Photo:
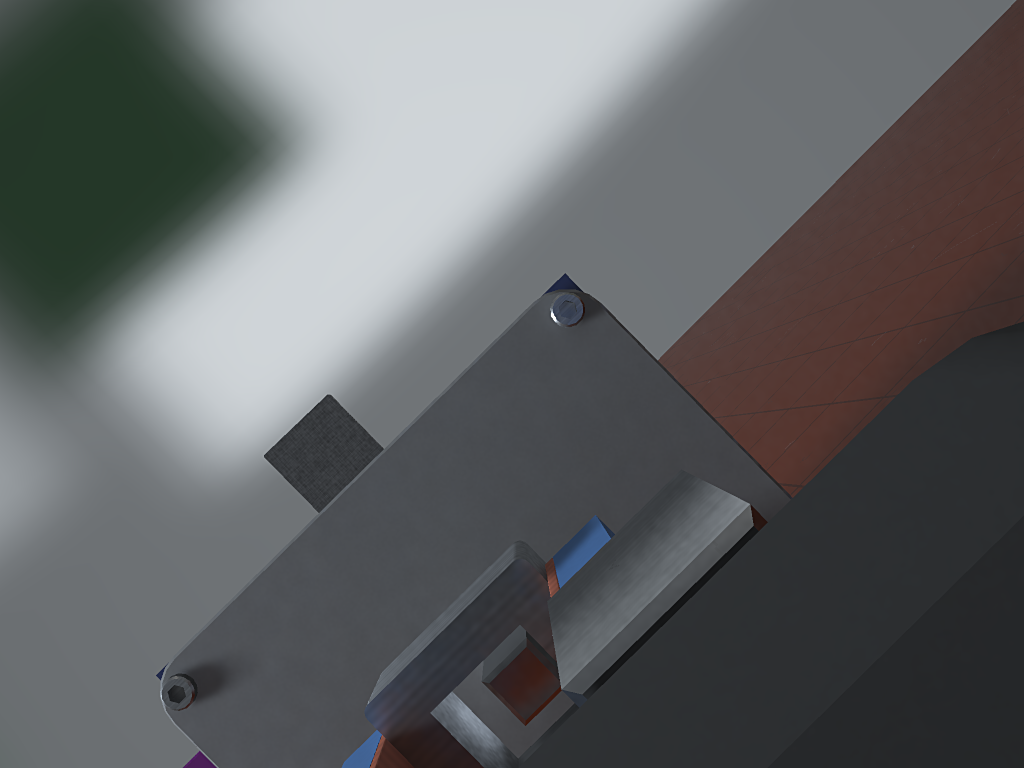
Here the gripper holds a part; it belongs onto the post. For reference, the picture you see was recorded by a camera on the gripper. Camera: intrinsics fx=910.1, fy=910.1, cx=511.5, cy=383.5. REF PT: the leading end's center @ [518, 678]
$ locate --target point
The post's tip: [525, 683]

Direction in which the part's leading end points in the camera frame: [0.00, 0.00, 1.00]
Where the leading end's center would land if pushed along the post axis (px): [518, 676]
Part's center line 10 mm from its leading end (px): [519, 701]
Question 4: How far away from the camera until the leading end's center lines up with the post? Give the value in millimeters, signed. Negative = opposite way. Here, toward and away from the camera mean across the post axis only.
1.2
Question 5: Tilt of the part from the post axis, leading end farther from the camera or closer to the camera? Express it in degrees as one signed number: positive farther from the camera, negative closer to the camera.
0
